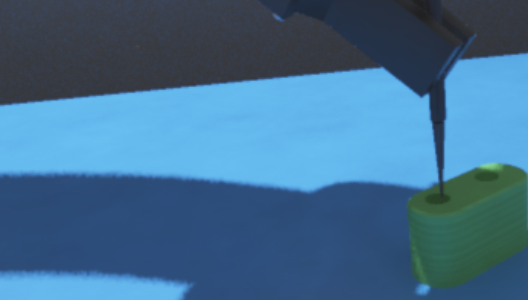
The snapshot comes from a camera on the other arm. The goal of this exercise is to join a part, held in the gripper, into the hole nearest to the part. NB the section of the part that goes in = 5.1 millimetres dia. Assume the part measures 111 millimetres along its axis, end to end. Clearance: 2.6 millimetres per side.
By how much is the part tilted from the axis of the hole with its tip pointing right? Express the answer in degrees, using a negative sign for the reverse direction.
0
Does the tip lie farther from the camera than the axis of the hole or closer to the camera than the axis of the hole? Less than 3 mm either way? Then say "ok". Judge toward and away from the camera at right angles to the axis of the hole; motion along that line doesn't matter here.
ok
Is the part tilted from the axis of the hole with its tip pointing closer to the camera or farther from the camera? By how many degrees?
0 degrees
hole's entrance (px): (437, 198)
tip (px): (441, 196)
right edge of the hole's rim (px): (450, 198)
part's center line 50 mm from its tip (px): (436, 72)
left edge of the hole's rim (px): (424, 199)
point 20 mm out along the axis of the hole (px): (434, 151)
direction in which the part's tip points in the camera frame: [0.06, 0.91, 0.42]
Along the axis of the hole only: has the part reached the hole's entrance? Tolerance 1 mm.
yes
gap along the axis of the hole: 0.2 mm
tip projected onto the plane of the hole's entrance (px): (441, 197)
